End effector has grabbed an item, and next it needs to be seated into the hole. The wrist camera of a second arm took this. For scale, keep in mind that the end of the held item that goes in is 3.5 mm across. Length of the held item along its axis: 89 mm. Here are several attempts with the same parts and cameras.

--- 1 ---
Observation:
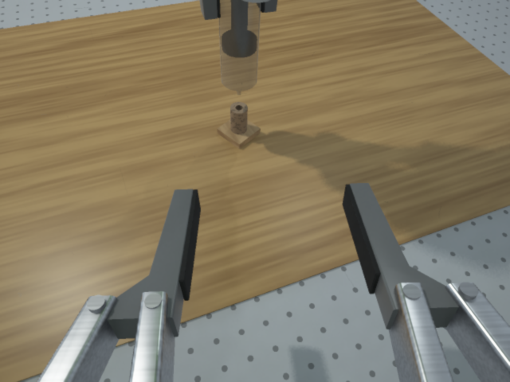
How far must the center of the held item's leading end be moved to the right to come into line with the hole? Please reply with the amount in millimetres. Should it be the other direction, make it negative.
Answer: 0
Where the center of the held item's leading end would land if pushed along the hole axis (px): (238, 107)

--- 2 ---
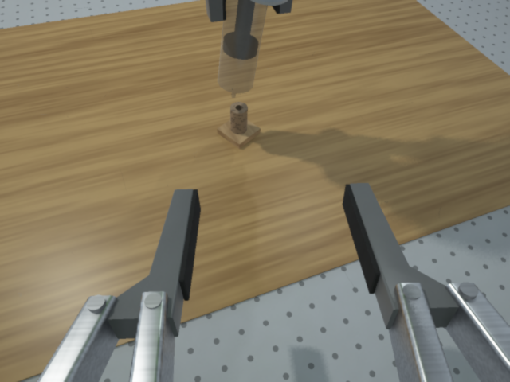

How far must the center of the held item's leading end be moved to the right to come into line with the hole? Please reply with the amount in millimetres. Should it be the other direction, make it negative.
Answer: 4
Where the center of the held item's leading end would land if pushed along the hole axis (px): (233, 108)

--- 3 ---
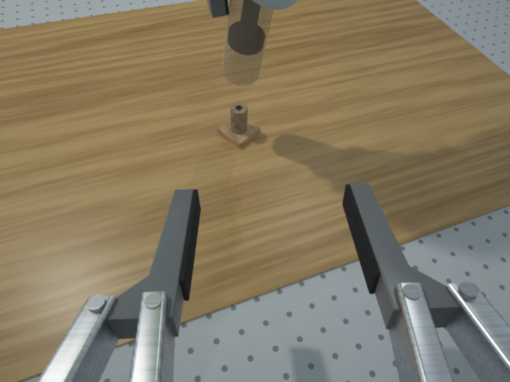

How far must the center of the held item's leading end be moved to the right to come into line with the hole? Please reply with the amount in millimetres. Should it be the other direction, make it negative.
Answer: 0
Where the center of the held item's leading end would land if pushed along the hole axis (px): (238, 107)

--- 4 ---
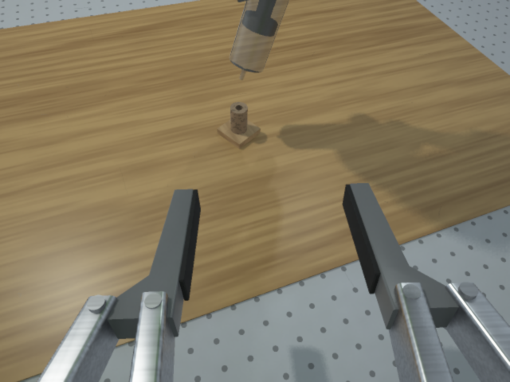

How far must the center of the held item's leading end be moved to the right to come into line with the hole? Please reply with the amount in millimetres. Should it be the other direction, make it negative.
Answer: -1
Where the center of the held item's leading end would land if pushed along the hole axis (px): (240, 103)

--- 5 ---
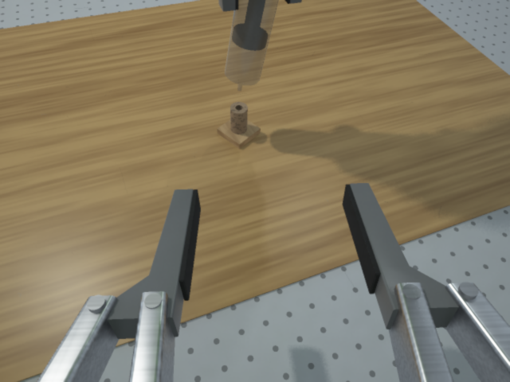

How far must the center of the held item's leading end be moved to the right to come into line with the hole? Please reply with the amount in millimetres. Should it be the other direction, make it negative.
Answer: 0
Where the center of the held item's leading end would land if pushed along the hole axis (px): (239, 106)

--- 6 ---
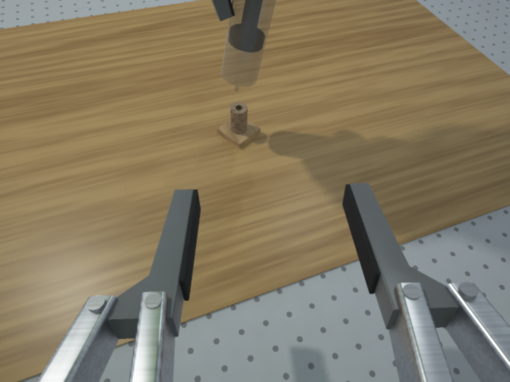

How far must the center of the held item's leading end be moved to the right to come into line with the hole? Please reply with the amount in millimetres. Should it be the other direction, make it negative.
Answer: 2
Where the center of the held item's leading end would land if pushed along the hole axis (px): (236, 108)

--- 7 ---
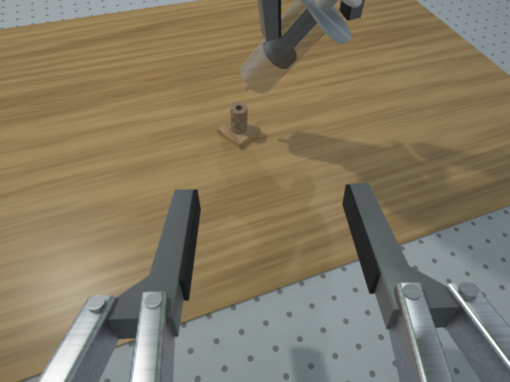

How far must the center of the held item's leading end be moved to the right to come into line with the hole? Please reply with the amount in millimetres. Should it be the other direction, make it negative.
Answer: -5
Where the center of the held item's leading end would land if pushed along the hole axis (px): (245, 106)

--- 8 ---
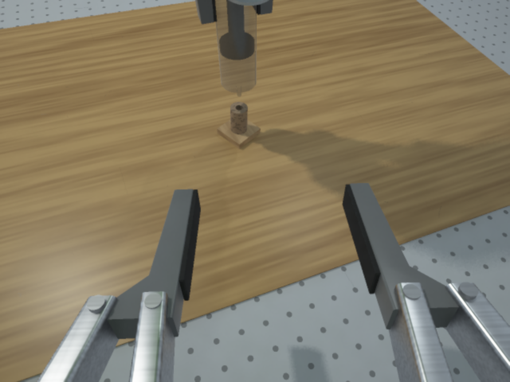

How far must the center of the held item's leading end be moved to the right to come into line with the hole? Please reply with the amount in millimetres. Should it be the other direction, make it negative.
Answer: 0
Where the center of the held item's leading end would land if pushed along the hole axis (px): (239, 106)
